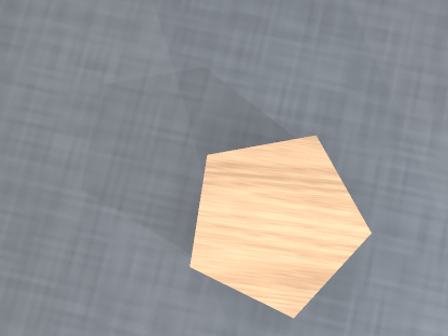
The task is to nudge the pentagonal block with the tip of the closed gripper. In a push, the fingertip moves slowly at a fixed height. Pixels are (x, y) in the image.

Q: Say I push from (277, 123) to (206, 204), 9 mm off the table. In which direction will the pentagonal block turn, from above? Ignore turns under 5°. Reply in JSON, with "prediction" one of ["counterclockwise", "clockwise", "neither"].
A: {"prediction": "counterclockwise"}
